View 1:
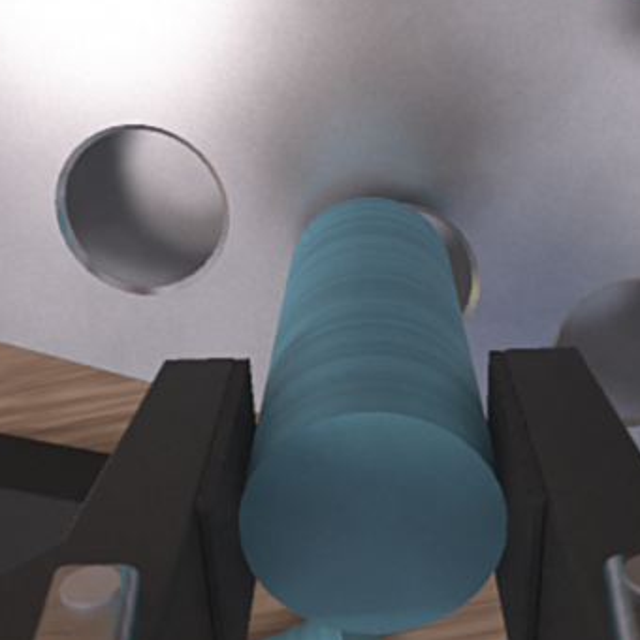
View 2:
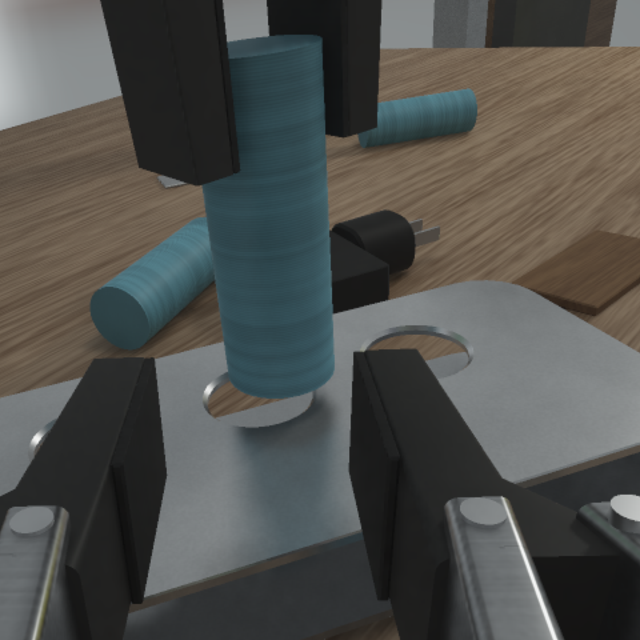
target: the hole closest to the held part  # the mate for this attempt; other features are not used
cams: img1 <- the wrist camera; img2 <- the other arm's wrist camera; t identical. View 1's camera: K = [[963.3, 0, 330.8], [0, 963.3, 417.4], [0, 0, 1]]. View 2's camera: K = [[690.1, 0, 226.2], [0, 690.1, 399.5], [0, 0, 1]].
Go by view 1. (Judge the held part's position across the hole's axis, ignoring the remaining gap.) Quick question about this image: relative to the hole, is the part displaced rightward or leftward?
It's displaced leftward.
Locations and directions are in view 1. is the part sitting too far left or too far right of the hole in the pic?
too far left
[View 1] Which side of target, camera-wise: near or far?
Near.
